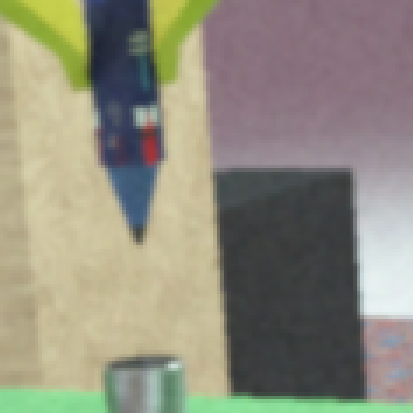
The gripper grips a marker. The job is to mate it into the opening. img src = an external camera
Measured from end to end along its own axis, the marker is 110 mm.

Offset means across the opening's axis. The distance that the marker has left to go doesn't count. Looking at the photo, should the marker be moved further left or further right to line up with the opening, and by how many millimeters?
Further left, 2 mm
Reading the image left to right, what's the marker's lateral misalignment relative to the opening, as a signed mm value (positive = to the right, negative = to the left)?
+2 mm
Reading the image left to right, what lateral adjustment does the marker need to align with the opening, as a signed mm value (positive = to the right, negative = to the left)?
-2 mm
